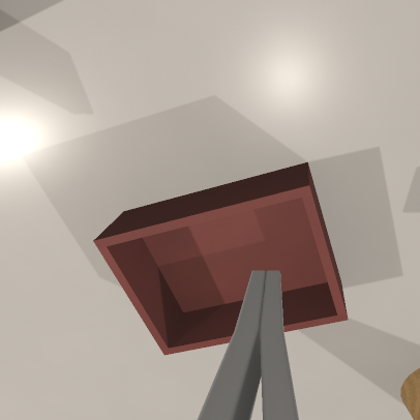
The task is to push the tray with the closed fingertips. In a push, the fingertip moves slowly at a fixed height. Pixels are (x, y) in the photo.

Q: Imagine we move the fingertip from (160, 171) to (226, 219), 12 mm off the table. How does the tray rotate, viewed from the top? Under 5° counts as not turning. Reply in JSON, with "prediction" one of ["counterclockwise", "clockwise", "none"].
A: {"prediction": "clockwise"}
